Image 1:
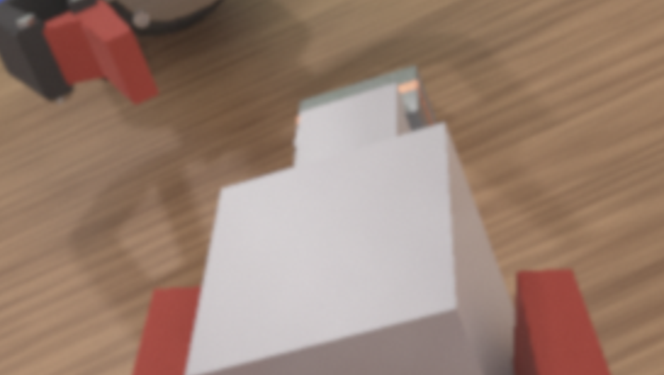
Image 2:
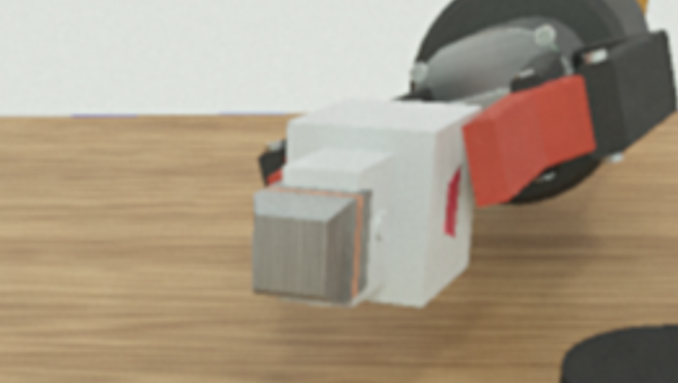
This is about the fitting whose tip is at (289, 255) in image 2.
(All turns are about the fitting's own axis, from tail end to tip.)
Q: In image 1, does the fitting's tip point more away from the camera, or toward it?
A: away

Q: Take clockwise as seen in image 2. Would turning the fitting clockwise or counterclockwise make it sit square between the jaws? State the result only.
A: counterclockwise

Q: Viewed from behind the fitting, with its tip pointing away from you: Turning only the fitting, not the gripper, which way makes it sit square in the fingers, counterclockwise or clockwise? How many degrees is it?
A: 17° clockwise

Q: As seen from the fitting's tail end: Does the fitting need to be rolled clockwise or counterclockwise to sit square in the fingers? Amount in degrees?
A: 17° clockwise

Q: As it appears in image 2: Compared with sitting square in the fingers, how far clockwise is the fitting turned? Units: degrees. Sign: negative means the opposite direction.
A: 17
